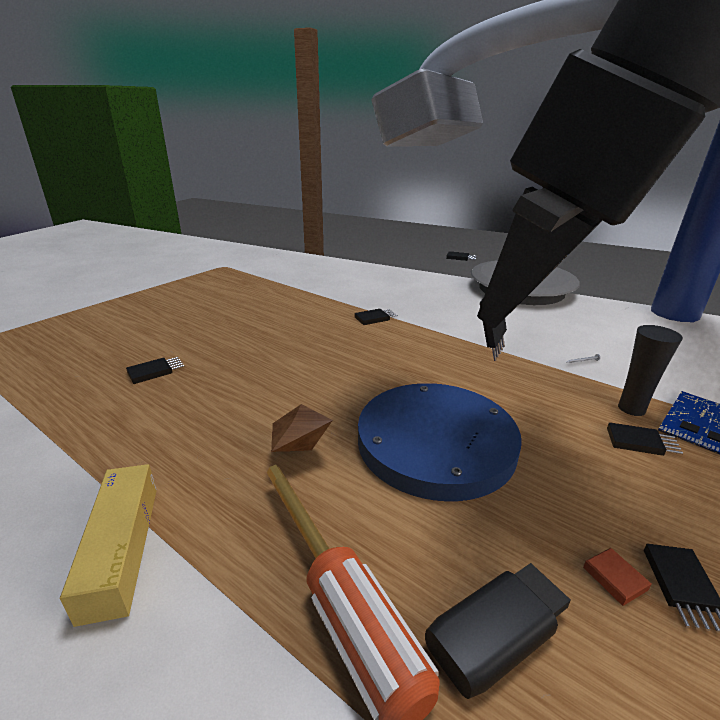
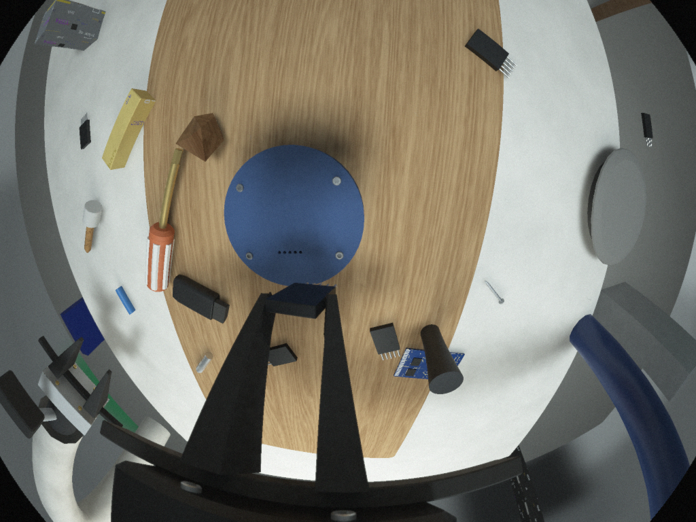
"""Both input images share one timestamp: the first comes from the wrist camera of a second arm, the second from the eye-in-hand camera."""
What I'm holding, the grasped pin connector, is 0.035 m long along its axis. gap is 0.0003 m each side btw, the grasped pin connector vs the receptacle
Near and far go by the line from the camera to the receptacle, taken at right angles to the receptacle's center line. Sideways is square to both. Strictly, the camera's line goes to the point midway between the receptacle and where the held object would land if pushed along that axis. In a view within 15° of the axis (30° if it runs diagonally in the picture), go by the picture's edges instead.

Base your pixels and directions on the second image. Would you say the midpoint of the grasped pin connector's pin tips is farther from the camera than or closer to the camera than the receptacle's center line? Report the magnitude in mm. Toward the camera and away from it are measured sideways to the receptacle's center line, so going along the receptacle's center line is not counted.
13 mm closer

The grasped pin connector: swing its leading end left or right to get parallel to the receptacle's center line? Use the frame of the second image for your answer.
Left

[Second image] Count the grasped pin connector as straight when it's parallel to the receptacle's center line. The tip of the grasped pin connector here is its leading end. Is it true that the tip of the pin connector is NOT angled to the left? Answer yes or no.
yes

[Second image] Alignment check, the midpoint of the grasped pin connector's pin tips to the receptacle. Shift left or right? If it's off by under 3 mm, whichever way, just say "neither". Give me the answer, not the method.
Left

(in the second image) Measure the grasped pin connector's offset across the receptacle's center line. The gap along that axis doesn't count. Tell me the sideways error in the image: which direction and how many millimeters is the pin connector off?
Right, 23 mm

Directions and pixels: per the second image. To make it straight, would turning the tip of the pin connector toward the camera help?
Yes

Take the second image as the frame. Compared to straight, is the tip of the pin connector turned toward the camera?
No

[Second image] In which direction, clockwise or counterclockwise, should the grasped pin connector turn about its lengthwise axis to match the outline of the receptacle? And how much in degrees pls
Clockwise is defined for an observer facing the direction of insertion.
2° counterclockwise
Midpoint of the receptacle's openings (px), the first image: (472, 440)
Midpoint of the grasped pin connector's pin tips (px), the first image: (499, 353)
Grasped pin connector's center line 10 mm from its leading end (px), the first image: (497, 337)
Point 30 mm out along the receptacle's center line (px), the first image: (480, 393)
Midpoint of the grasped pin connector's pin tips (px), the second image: (321, 284)
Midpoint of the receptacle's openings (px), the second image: (289, 252)
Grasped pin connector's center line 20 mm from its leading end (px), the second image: (305, 296)
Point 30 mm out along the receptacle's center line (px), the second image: (274, 272)
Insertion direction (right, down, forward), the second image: [0.05, -0.39, 0.92]
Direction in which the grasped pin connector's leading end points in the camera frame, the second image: [0.20, -0.14, 0.97]
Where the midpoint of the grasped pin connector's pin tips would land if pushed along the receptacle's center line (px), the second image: (331, 252)
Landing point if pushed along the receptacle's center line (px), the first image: (488, 415)

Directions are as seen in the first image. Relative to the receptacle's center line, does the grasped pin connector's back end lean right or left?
Left

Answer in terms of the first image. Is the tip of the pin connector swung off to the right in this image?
Yes.
